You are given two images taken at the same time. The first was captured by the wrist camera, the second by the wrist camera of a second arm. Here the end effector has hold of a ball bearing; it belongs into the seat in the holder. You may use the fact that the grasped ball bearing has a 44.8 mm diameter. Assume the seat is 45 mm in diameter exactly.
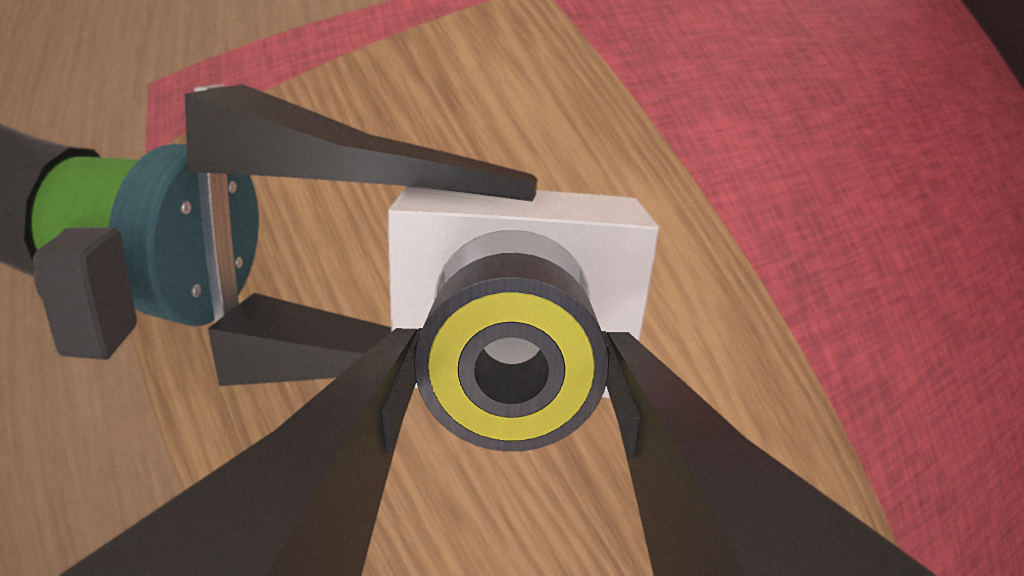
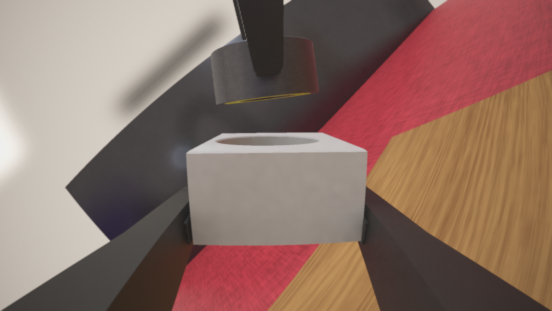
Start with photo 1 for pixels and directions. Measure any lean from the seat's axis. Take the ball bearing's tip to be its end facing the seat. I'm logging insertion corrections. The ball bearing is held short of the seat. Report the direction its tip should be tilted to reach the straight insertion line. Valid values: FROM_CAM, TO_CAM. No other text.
TO_CAM
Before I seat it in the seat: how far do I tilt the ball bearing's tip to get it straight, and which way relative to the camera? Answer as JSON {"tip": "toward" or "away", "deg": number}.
{"tip": "toward", "deg": 7}
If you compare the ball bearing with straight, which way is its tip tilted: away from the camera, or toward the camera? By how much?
Away from the camera, 7 degrees
